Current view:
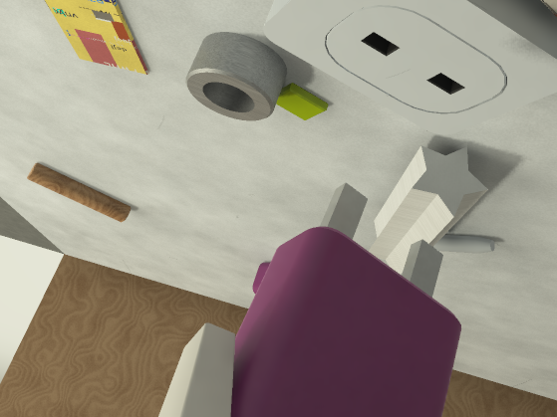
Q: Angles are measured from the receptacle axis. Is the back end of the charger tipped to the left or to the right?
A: left

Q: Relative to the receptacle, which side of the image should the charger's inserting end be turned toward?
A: Left

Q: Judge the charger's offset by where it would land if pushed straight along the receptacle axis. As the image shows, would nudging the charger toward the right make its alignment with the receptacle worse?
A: Yes

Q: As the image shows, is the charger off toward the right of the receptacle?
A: Yes

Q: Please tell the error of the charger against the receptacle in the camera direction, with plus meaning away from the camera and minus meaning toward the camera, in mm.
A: -4.2 mm

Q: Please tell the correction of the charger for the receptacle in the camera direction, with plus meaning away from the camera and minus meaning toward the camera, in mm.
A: +4.2 mm

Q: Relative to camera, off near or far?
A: Near

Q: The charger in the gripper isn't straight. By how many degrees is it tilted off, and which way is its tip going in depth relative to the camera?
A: 13°, tip away from the camera
